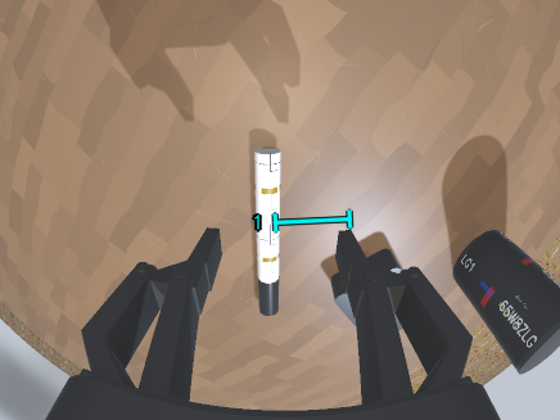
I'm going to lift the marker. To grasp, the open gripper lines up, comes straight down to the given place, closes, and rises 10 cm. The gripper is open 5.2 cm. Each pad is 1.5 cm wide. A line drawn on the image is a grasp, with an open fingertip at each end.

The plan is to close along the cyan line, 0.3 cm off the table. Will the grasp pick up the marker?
No
